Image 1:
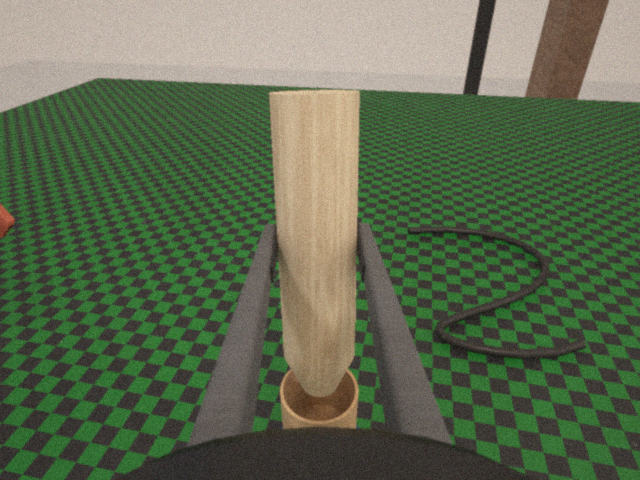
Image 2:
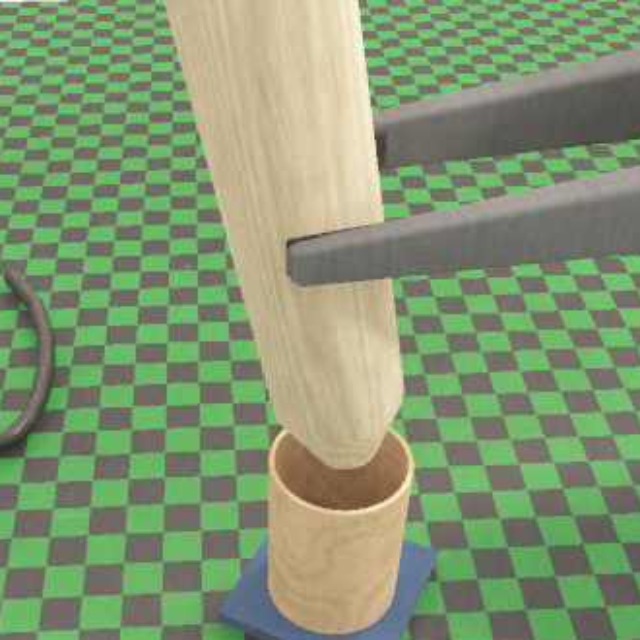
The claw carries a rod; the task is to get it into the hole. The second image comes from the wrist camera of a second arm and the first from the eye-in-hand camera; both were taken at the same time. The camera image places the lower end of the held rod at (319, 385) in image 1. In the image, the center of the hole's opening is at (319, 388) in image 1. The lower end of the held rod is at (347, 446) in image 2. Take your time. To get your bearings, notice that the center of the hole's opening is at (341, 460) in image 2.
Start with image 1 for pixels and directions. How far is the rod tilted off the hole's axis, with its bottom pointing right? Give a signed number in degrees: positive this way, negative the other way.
1
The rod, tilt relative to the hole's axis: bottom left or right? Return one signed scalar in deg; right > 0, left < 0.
1
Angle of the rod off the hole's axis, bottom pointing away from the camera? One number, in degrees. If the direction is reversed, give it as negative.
-12
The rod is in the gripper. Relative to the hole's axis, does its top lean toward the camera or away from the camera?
away
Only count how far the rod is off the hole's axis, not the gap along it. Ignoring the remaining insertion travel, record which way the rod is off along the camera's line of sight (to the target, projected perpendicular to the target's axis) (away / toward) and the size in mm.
Toward, 1.5 mm
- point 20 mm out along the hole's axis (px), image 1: (318, 358)
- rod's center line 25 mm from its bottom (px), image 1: (319, 337)
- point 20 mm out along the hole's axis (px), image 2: (346, 398)
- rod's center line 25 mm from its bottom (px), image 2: (333, 371)
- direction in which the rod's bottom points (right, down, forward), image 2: [0.19, 0.64, 0.74]
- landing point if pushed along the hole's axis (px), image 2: (346, 458)
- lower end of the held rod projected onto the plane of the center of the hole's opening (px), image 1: (319, 391)
